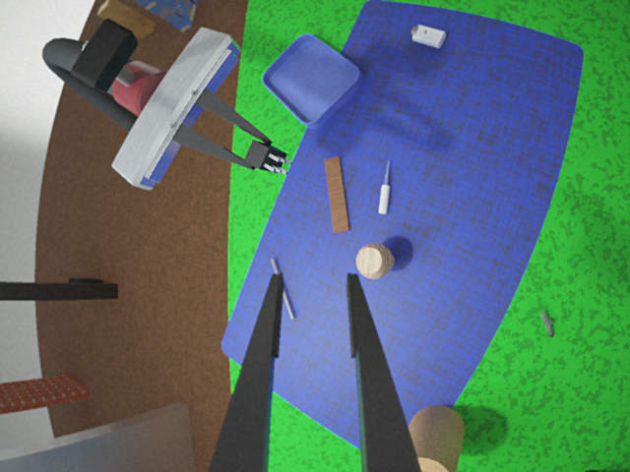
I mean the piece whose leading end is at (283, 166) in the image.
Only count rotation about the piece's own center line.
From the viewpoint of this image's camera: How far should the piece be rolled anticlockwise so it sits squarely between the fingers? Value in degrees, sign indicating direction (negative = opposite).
-14.1
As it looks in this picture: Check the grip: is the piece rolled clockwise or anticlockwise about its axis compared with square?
Anticlockwise
